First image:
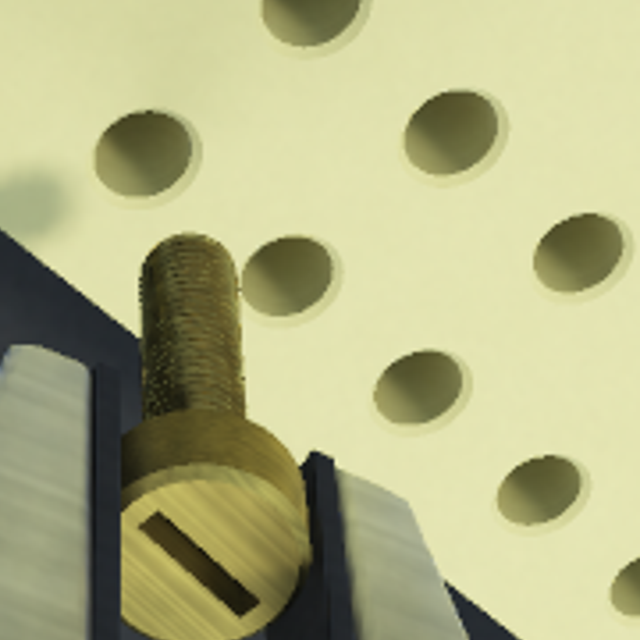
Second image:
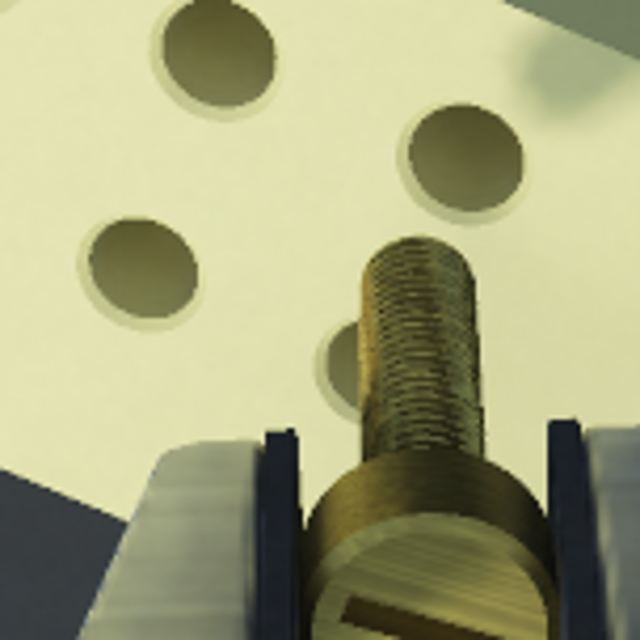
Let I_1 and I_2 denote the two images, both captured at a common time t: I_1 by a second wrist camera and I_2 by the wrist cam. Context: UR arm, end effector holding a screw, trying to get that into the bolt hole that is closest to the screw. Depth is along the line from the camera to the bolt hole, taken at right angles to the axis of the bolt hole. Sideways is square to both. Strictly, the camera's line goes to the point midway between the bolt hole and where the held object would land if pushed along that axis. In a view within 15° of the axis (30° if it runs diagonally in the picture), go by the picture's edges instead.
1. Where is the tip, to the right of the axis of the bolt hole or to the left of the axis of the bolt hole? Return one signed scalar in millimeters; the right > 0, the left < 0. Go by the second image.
0.2
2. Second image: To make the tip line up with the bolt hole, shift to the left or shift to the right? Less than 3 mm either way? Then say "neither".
neither
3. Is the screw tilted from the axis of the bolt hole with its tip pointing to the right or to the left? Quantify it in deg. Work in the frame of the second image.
left, 12 degrees
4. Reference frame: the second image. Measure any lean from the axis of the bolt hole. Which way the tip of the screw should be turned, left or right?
It should be turned to the right.
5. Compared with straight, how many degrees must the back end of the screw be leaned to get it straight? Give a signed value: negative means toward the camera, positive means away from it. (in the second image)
+5°
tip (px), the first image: (188, 274)
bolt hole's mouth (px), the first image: (144, 159)
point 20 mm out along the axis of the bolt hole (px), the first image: (214, 338)
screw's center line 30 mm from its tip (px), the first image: (199, 554)
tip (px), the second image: (417, 284)
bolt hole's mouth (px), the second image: (464, 163)
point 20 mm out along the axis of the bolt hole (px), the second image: (386, 346)
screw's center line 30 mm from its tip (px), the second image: (429, 620)
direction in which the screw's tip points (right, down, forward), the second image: [-0.02, -0.55, 0.83]
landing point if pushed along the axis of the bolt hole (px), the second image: (467, 165)
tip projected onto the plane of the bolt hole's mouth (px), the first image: (143, 157)
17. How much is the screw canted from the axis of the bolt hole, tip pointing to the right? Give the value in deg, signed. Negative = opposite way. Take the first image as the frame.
9
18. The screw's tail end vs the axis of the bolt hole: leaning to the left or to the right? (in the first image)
left
